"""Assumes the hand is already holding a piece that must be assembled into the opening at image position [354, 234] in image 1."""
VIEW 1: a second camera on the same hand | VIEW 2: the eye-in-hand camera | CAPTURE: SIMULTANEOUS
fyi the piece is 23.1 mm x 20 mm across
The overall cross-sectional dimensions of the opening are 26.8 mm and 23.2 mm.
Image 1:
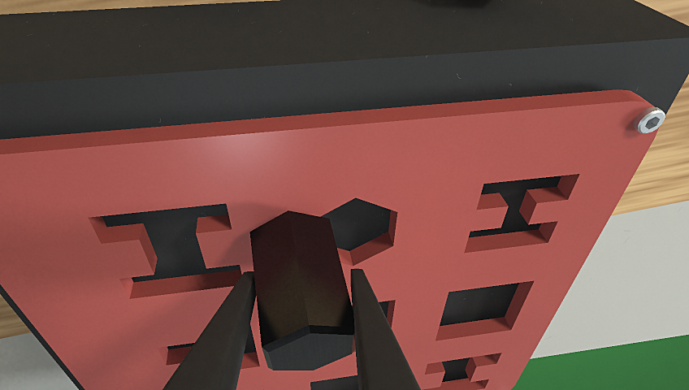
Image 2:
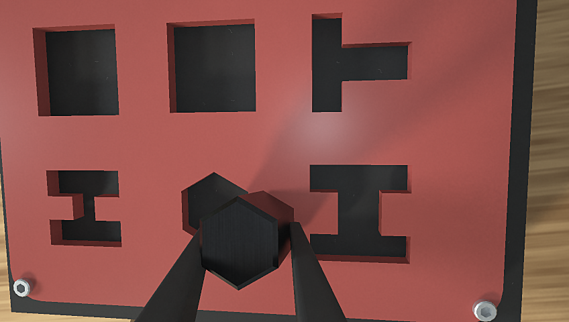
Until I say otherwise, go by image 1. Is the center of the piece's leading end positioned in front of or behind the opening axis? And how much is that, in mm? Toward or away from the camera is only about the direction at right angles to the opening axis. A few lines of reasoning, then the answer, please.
Image 1: leading end at [291, 235], opening at [354, 234]
Image 2: leading end at [264, 225], opening at [214, 211]
Let g be the gap along the axis, d the offset away from image 1's camera, and s the offset to the right in image 1
s ≈ -16.6 mm
In image 1 it looks -3.9 mm out along the axis: 0.74 g + 0.67 d + 0.06 s = -3.9
In image 2 it looks 13.9 mm across the axis (down is positive): -0.84 d - 0.54 s = 13.9
Solving: g = 1.4 mm, d = -5.9 mm
=> 5.9 mm in front
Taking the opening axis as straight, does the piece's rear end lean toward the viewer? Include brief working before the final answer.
If it were straight, the piece would be seen about 46° from end-on
It's seen about 54° from end-on
Its rear end leans 54 - 46 = 8° away from the viewer, so its leading end points toward the viewer
=> no
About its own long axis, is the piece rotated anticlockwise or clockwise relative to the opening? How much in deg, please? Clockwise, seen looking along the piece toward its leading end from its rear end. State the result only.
1° anticlockwise
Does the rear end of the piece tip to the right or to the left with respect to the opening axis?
right
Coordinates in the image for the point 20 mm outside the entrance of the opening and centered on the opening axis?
[369, 294]
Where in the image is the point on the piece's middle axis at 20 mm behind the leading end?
[303, 304]
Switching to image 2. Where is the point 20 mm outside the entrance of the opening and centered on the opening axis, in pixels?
[194, 227]
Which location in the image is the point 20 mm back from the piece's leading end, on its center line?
[248, 235]
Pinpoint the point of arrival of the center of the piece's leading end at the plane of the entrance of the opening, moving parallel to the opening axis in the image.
[265, 224]
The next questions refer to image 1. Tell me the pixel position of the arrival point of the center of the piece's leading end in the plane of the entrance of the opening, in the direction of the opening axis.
[290, 230]
